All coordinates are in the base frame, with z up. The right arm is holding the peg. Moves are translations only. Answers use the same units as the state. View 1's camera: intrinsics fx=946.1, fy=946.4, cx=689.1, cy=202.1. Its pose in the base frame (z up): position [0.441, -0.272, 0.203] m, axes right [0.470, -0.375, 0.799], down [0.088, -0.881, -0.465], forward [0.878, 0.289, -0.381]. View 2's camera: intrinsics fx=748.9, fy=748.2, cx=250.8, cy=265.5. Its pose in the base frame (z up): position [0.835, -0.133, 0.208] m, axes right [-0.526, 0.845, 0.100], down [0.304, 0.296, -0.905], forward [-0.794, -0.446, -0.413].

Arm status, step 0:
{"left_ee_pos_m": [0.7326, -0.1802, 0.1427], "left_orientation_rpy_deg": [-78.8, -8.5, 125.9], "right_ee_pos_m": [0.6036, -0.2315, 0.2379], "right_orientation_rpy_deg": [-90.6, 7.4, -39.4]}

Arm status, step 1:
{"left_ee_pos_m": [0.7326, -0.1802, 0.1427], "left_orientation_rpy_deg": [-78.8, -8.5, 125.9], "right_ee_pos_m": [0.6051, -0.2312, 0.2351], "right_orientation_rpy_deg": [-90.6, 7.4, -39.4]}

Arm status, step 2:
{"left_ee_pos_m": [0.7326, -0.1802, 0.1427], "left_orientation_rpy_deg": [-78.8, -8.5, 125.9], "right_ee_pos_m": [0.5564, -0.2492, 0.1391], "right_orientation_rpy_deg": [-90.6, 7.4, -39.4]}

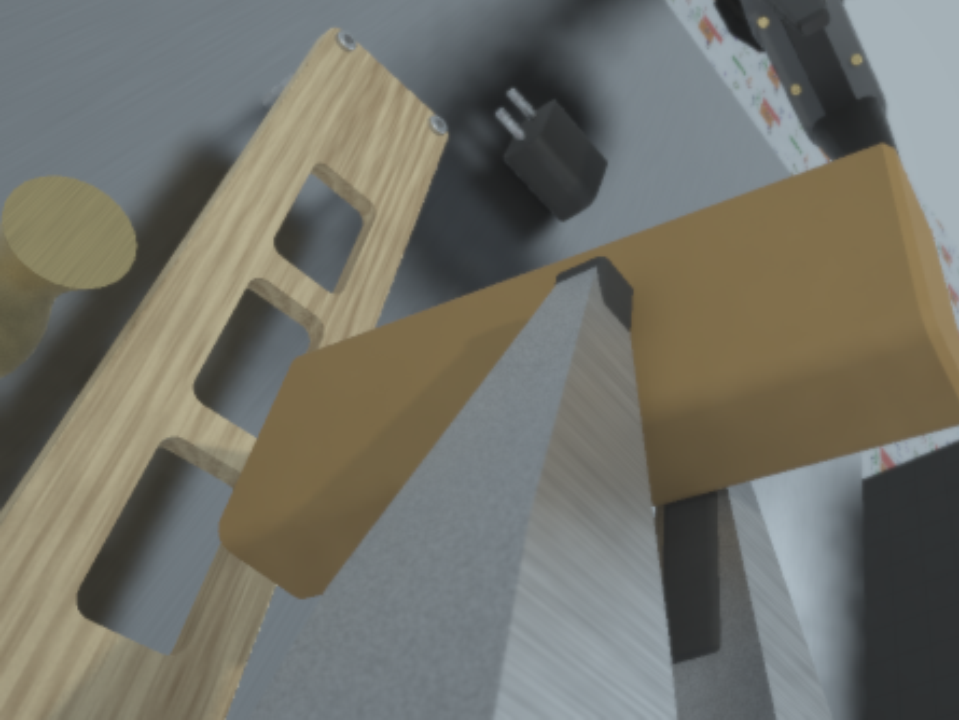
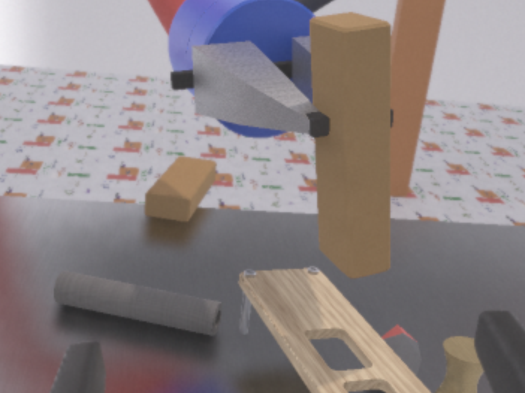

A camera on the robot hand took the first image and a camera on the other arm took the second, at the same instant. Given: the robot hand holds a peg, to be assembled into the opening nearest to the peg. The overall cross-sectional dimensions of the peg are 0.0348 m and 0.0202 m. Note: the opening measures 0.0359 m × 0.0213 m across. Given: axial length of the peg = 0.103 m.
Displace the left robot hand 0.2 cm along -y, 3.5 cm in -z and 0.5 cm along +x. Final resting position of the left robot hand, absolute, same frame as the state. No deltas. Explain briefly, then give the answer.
Now at [0.7326, -0.1802, 0.1427]
Move by [0.0050, -0.0020, -0.0350]
x: 0.7326 + 0.0050 = 0.7376
y: -0.1802 - 0.0020 = -0.1822
z: 0.1427 - 0.0350 = 0.1077
Answer: [0.7376, -0.1822, 0.1077]
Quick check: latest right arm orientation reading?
[-90.6, 7.4, -39.4]
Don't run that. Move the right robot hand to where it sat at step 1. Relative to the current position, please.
[0.0487, 0.0180, 0.0960]
